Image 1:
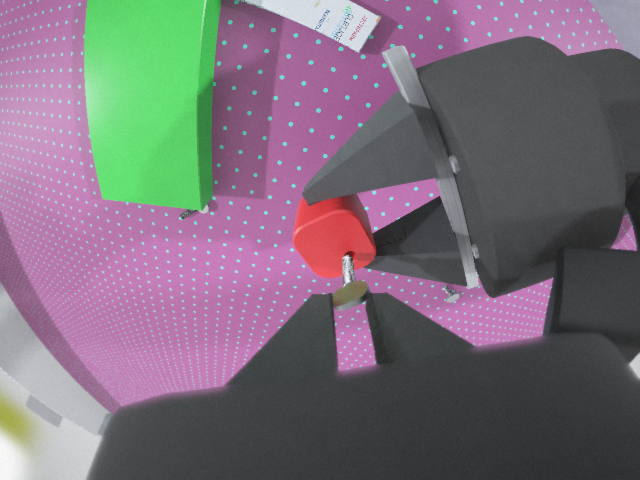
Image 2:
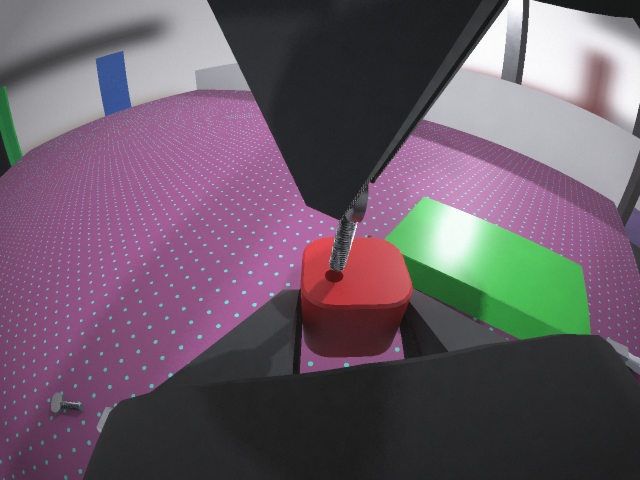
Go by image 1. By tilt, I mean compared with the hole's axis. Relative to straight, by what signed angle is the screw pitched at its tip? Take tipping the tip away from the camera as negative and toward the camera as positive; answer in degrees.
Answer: -8°

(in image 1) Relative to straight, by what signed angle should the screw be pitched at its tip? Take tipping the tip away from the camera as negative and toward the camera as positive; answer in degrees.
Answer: +8°

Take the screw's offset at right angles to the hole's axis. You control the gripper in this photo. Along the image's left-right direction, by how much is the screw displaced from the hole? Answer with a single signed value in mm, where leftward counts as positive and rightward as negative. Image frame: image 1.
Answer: +1.0 mm

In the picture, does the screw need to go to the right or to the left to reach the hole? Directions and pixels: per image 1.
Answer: It needs to go to the right.
